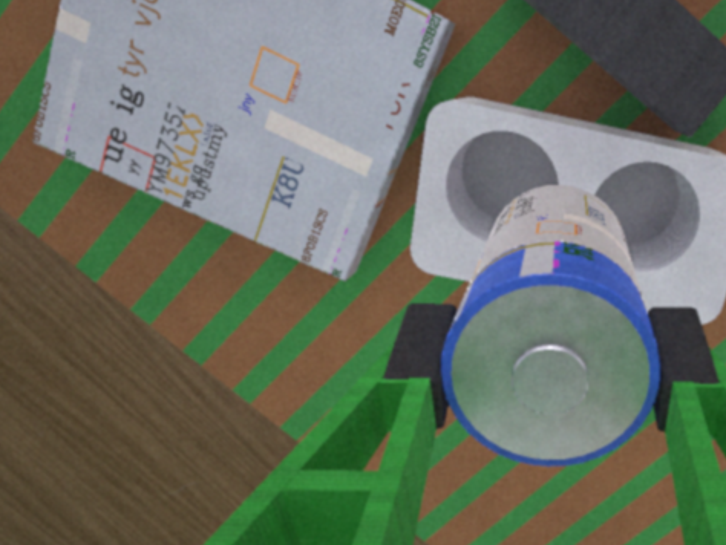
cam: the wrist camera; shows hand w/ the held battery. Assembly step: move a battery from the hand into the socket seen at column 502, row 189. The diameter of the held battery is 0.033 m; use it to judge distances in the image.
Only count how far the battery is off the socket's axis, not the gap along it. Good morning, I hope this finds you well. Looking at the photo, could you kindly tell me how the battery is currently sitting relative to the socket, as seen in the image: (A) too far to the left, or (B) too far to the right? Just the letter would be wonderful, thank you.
B
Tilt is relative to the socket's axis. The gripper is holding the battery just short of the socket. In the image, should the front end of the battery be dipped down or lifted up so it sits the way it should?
down
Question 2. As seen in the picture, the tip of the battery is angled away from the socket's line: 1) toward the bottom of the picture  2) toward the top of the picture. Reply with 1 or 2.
2
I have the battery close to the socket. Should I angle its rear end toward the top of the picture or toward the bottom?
Top
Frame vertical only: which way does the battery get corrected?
Toward the top
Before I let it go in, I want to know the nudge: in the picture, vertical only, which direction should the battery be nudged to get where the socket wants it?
Up
